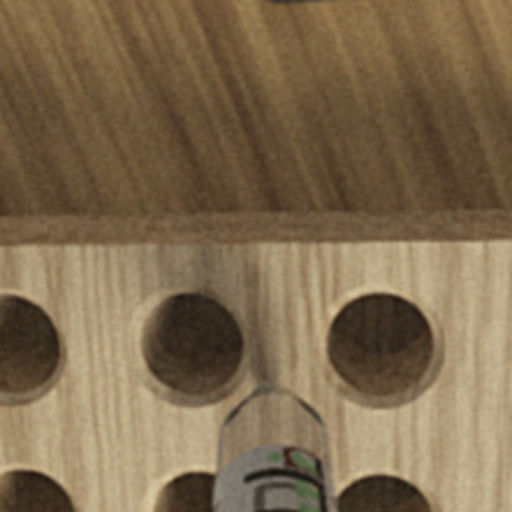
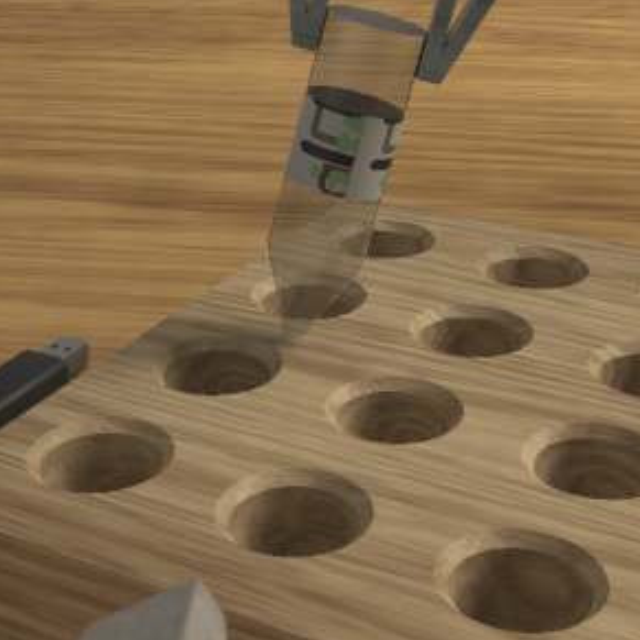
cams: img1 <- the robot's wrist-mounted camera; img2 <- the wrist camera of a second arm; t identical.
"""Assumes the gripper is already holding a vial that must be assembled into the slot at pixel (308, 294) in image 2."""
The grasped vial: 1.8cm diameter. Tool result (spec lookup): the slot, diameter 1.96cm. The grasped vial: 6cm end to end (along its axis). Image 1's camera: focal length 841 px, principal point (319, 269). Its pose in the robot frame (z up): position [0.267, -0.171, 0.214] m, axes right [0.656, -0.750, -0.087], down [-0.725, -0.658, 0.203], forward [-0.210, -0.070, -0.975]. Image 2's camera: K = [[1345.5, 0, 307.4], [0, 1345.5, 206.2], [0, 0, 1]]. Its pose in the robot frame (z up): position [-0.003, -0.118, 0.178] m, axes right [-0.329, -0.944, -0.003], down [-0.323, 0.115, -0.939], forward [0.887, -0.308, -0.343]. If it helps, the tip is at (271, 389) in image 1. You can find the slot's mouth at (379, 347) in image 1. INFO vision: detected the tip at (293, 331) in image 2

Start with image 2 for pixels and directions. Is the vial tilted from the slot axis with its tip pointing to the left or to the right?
Left

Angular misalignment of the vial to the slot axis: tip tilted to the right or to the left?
Left

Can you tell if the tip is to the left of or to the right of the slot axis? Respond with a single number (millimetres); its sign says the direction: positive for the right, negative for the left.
-3.0

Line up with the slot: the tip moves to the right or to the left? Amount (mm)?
Right, 3.0 mm

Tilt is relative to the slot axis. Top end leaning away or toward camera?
away

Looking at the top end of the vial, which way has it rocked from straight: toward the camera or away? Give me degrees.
Away from the camera, 2°

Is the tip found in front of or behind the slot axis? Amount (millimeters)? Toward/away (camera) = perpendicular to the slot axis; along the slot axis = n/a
In front, 20.9 mm

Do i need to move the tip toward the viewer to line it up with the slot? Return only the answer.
No
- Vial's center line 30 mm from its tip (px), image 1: (275, 494)
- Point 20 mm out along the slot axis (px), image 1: (377, 385)
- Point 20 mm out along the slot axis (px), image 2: (308, 201)
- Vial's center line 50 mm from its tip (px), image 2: (362, 76)
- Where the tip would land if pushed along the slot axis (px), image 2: (293, 340)
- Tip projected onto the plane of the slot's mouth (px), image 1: (272, 386)
